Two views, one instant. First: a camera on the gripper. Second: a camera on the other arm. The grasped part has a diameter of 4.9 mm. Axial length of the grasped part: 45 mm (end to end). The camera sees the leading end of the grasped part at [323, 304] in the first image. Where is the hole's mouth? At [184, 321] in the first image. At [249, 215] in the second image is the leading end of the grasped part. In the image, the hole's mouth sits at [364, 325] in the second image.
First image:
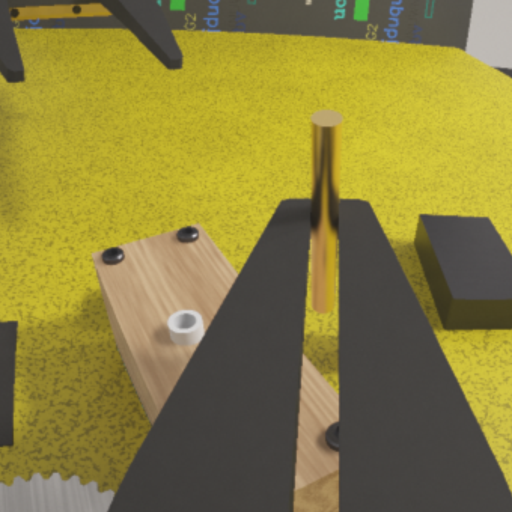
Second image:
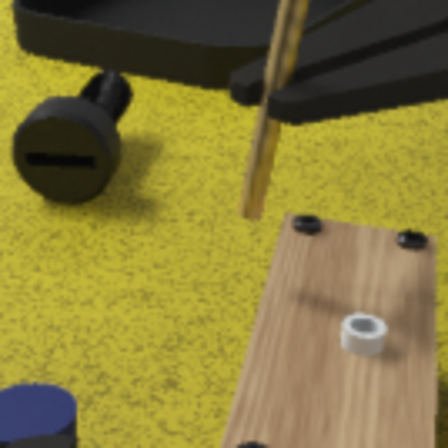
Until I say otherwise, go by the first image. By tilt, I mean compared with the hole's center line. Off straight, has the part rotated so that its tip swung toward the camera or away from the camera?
Away from the camera

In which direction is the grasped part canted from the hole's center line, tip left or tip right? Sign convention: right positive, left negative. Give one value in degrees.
1

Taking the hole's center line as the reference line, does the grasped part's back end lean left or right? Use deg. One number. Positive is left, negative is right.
1

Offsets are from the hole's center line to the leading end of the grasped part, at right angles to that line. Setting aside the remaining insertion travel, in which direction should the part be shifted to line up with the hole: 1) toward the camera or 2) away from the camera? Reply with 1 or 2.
2
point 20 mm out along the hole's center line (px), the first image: [172, 249]
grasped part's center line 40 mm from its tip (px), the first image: [326, 146]
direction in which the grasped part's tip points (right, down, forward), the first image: [-0.02, 0.81, 0.58]
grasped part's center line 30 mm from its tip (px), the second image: [281, 60]
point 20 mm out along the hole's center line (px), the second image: [381, 228]
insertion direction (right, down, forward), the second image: [-0.14, 0.82, 0.55]
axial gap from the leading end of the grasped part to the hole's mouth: 8.8 mm
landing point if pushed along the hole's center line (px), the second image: [245, 255]
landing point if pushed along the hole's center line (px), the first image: [322, 334]

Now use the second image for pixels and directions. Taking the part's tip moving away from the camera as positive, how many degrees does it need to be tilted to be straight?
9°
